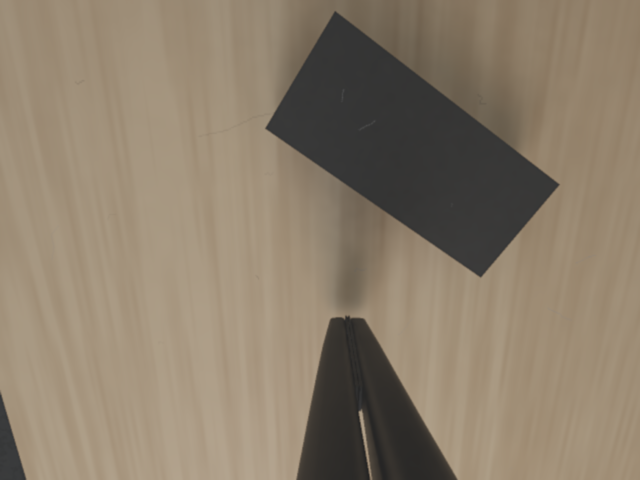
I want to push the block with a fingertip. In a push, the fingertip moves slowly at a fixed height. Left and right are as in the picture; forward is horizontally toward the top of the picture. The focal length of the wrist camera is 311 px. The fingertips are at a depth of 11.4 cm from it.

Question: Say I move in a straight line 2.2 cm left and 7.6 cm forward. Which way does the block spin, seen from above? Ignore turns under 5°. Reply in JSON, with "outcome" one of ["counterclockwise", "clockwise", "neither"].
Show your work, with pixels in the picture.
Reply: The push goes from (347, 324) to (281, 100).
In the picture, it goes mostly up.
The center of mass is at (404, 157). Projected to the push's height, it's at (400, 158).
The push's line passes left of the center of mass.
Pushing up, left of the center of mass, turns it clockwise.
Answer: {"outcome": "clockwise"}

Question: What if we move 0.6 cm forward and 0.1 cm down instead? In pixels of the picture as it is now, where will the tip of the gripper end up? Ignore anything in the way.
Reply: (347, 308)

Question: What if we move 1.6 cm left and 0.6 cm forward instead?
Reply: (302, 309)
